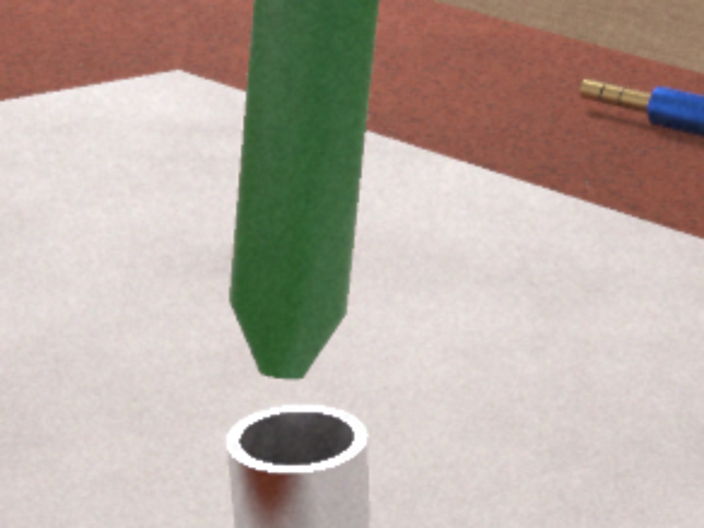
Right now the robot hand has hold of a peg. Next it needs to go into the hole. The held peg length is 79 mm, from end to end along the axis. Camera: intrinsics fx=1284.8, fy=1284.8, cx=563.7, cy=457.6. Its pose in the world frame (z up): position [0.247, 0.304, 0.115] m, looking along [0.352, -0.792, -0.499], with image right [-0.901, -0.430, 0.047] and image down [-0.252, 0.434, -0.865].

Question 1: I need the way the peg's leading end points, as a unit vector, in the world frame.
[-0.05, 0.32, -0.95]

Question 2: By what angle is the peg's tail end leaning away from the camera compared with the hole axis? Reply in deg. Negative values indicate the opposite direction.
16.4

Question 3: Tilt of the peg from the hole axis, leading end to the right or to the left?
left

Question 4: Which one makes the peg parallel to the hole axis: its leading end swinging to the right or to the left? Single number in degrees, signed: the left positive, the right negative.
-9.0

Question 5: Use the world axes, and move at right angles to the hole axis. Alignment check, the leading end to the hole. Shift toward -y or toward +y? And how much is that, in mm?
-y, 3.4 mm

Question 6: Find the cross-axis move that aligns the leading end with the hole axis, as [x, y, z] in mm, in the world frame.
[0.8, -3.4, 0.0]

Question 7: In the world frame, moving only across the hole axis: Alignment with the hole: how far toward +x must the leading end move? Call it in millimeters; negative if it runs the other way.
0.8

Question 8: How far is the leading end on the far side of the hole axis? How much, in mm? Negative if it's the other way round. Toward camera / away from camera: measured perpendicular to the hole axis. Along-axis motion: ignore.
-3.1

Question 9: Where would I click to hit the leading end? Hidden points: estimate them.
(281, 375)

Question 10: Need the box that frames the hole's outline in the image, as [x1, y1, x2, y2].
[238, 410, 354, 466]

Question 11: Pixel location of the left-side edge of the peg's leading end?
(259, 372)

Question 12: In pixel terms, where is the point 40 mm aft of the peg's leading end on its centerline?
(311, 55)

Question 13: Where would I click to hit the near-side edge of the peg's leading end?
(283, 379)

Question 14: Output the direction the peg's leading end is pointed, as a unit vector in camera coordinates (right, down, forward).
[-0.14, 0.97, 0.21]

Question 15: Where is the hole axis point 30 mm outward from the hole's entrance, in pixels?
(283, 226)

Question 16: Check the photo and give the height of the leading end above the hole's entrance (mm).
11.1 mm

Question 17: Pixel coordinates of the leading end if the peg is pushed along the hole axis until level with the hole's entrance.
(287, 449)

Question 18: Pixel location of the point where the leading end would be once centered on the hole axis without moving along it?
(292, 364)
